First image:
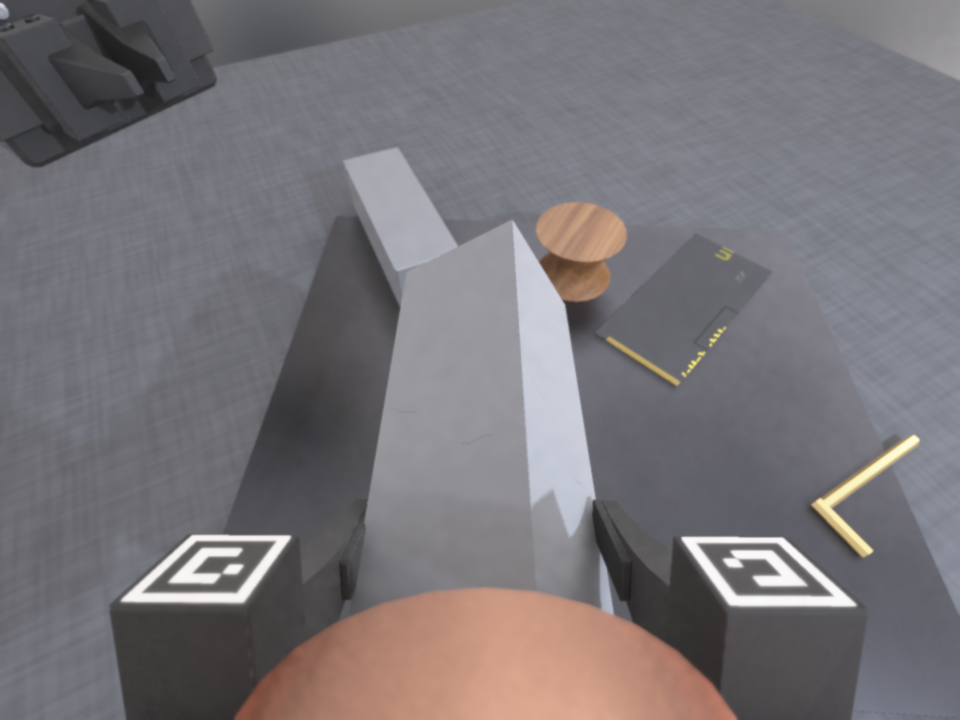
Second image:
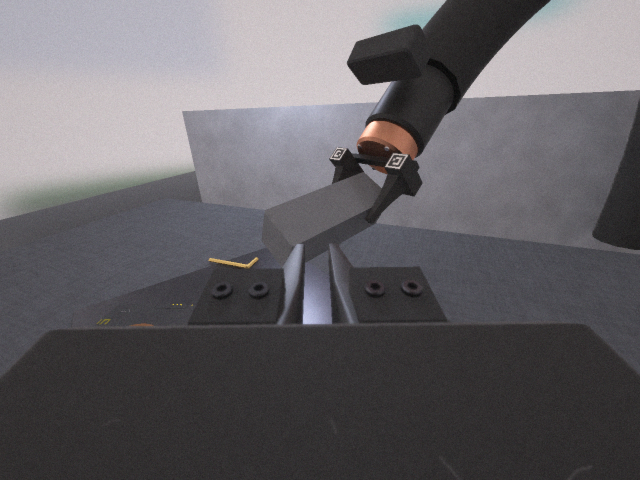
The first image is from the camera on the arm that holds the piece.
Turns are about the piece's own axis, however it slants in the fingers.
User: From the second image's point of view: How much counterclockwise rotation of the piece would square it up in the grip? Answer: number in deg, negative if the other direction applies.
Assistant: 30
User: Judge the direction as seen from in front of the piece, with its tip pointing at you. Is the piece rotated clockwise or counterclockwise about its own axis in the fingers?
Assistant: clockwise
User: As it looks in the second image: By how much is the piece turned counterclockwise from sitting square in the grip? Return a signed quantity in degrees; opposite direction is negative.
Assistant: -30
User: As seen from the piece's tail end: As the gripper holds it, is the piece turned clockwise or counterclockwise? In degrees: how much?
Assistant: 30° counterclockwise
